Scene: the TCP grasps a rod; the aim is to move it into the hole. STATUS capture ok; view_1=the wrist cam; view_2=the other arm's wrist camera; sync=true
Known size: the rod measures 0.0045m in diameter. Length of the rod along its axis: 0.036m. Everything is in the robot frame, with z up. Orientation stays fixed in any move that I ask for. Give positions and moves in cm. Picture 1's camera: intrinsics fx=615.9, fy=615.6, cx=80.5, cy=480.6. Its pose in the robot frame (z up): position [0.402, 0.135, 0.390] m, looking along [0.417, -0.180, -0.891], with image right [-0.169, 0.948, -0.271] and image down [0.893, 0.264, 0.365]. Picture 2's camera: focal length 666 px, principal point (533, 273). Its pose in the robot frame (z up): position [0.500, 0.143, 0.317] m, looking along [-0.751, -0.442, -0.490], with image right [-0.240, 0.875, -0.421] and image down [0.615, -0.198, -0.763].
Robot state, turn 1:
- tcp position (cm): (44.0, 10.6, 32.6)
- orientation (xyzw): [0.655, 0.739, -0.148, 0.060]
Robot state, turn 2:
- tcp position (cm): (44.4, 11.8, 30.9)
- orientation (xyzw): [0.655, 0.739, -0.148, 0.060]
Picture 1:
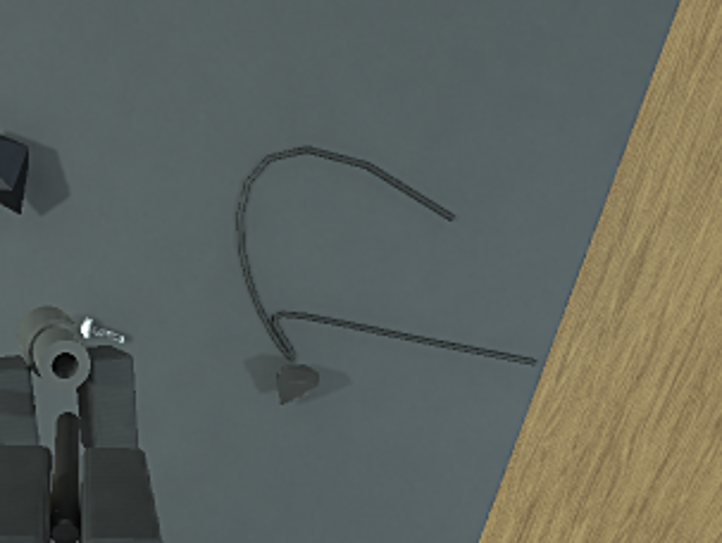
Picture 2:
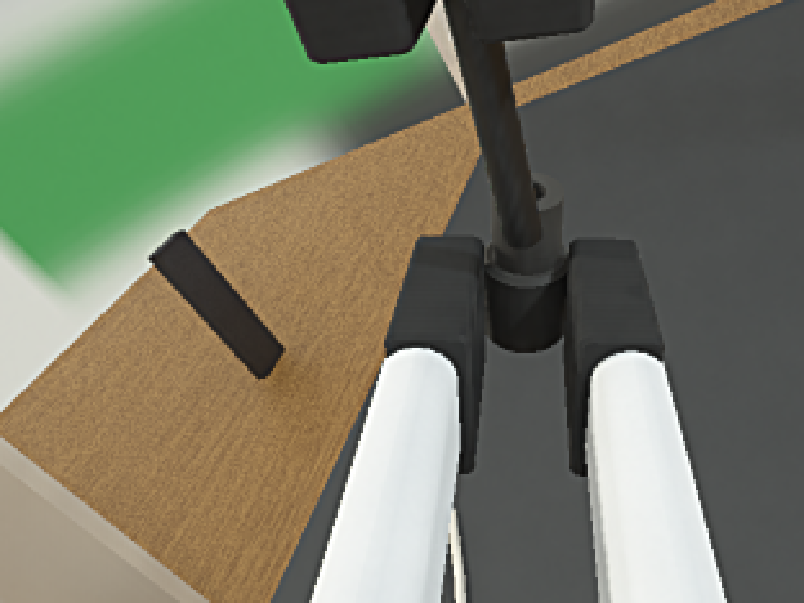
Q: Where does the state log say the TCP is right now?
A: (44.4, 11.8, 30.9)

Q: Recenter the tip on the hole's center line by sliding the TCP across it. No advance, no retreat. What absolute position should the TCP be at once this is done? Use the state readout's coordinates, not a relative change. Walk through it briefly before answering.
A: Now at (44.4, 11.8, 30.9)
Move by (-1.1, -0.2, 0.1)
x: 44.4 - 1.1 = 43.3
y: 11.8 - 0.2 = 11.6
z: 30.9 + 0.1 = 31.0
Answer: (43.3, 11.6, 31.0)
